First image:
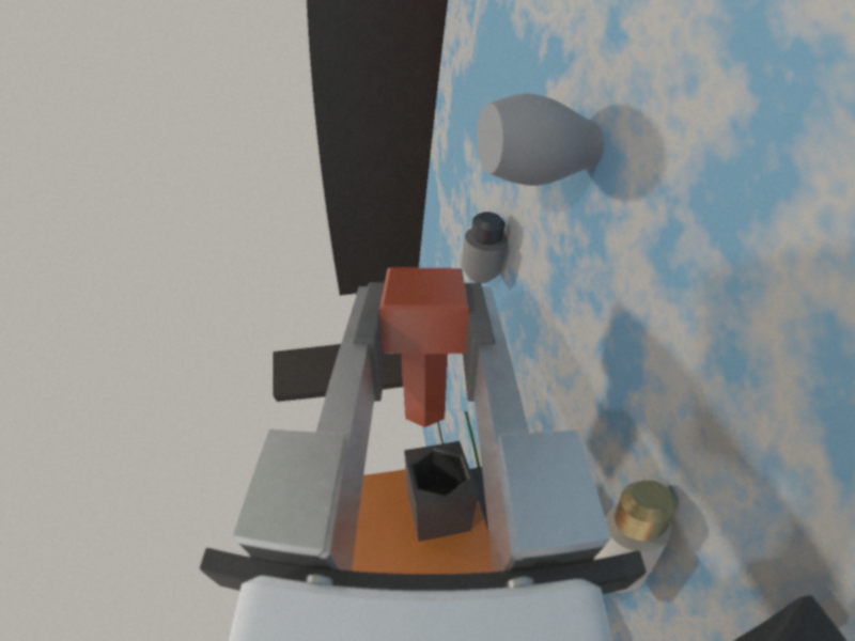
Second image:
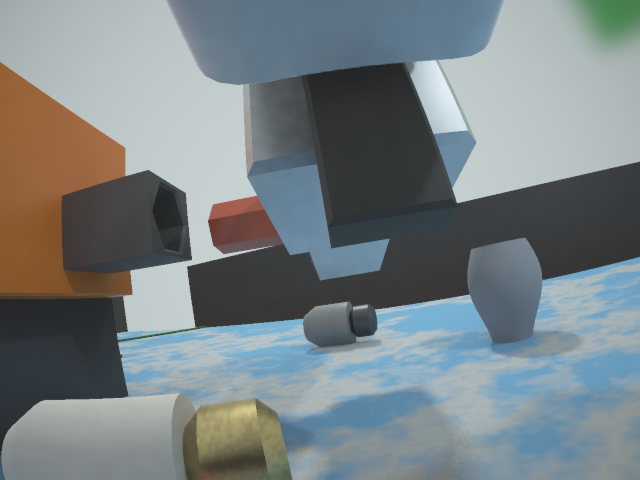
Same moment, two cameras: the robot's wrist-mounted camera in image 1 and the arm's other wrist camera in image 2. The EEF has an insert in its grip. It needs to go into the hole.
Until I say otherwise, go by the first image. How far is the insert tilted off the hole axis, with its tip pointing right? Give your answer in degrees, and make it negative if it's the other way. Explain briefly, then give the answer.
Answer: Tip at (425, 411)
50 mm back along its center line: (424, 318)
If it were straight, that would be at (424, 317)
The difference has a component of 0.5 px right
At about 2.77 px/mm, that's 0.5 / 2.77 = 0.2 mm
Its rear end leans asin(0.2 / 50) = 0° that way
=> 0
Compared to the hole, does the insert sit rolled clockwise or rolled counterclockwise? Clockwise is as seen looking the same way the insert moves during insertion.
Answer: Clockwise
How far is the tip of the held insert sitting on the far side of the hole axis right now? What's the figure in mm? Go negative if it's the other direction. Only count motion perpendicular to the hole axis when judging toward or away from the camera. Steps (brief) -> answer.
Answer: The first image: tip at (425, 411), hole at (439, 471)
The second image: tip at (216, 229), hole at (171, 218)
Let g be the gap along the axis, d the offset away from the first image's camera, and s the offset to the right in the first image
s ≈ -6.4 mm
In the first image it looks 26.3 mm out along the axis: 0.56 g + 0.83 d + 0.03 s = 26.3
In the second image it looks 16.7 mm out along the axis: 0.91 g + 0.37 d - 0.2 s = 16.7
Solving: g = 5.5 mm, d = 28.2 mm
=> 28.2
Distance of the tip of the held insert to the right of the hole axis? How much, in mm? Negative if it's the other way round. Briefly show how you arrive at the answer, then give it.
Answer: Tip at (425, 411), hole at (439, 471)
Gap along the axis ≈ 5.5 mm
Pushed straight in, it lands at (425, 419)
Its miss has a component of 14.9 px left
Scale that way ≈ 2.35 px/mm
Offset = 14.9 / 2.35 = 6.3 mm
=> -6.3
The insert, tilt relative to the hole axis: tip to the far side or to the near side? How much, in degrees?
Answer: Far side, 1°
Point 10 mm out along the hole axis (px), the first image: (440, 457)
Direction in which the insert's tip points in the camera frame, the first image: [0.00, 0.83, 0.56]
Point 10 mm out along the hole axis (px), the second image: (199, 213)
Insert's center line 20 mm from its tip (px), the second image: (265, 220)
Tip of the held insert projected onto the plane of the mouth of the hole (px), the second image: (203, 232)
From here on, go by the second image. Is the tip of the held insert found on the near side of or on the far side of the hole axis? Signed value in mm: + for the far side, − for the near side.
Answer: 28.1
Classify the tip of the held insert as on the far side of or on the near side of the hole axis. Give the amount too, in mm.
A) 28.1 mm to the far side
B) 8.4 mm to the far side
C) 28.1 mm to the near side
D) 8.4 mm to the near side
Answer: A
